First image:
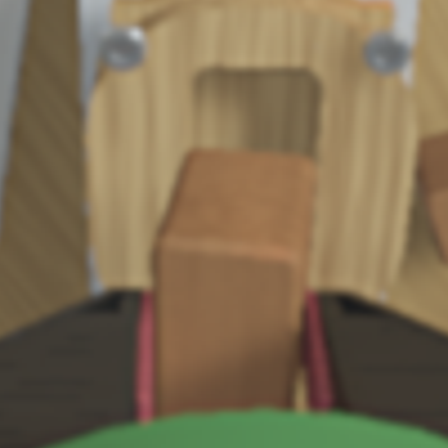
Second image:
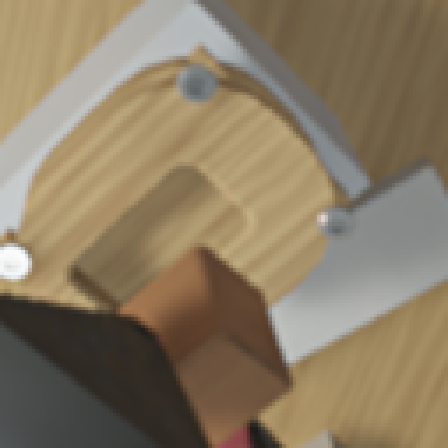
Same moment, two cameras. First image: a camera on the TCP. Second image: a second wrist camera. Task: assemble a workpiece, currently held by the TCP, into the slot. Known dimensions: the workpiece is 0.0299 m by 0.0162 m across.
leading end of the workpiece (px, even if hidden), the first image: x=246, y=252
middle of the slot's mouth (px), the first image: x=250, y=172
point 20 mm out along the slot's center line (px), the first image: x=258, y=250
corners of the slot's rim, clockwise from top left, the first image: x=190, y=72, x=317, y=74, x=304, y=264, x=188, y=263
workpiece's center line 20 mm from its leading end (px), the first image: x=225, y=349
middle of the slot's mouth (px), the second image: x=159, y=250
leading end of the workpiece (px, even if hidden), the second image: x=165, y=324
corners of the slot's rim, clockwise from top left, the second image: x=64, y=274, x=188, y=161, x=256, y=225, x=133, y=330
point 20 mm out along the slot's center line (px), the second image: x=161, y=309
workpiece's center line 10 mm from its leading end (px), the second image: x=173, y=366
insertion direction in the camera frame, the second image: [0.01, -0.58, 0.81]
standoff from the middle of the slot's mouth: 21.8 mm
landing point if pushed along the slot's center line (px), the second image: x=162, y=258
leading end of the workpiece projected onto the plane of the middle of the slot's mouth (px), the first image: x=239, y=167

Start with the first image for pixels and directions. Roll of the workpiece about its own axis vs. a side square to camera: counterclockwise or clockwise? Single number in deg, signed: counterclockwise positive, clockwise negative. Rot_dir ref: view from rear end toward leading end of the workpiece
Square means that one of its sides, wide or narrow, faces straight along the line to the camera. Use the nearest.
+8

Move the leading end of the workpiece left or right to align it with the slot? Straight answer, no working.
right

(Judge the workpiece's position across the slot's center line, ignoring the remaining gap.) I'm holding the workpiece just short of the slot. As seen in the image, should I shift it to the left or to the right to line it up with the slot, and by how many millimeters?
To the right, 1.5 mm

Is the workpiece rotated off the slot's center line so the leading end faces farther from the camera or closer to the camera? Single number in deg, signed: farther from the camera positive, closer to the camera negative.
+1

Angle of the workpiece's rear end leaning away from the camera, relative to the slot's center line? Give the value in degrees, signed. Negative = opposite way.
-1

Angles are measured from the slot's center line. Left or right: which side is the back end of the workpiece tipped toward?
Left
